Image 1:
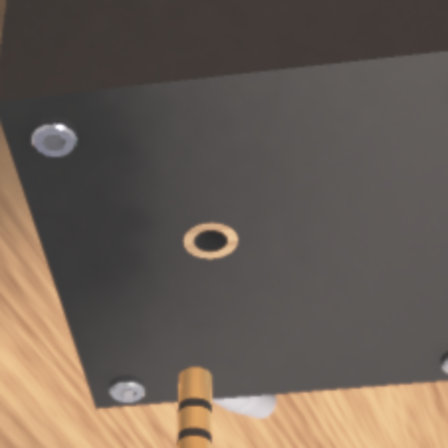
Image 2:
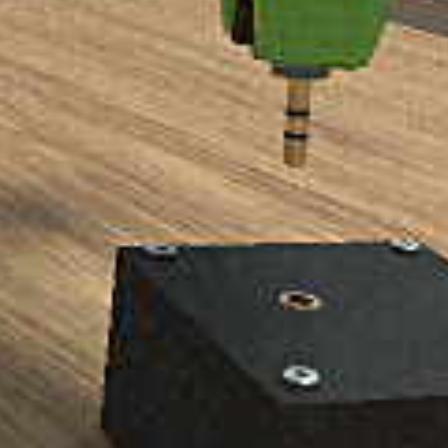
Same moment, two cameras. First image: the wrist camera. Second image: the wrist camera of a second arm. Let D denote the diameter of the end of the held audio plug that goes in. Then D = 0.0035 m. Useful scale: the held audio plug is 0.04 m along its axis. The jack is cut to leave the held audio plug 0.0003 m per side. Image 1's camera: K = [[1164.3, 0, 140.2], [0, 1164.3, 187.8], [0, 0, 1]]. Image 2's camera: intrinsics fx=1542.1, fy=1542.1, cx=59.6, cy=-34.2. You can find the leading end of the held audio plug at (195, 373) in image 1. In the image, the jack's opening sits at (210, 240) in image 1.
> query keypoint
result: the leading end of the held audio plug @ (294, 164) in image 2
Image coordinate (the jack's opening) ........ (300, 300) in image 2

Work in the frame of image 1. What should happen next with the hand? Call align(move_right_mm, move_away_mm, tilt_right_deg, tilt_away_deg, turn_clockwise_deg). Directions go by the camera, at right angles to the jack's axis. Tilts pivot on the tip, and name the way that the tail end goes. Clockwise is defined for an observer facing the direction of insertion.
align(2.3, 2.8, 3, 1, 0)
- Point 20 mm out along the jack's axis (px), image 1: (217, 383)
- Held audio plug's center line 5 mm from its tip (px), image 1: (195, 413)
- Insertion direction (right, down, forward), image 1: [0.00, -0.73, 0.68]
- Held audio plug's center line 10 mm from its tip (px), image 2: (298, 99)
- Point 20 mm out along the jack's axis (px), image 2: (314, 173)
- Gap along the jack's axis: 0.0205 m
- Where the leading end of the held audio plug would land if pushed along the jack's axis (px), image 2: (279, 293)
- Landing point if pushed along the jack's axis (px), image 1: (190, 226)
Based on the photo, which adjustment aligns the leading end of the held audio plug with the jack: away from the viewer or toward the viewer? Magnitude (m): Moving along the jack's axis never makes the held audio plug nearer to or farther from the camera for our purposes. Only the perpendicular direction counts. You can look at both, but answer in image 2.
Toward, 0.0016 m
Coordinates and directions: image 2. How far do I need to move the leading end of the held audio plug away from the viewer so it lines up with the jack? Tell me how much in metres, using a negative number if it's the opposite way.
-0.0016
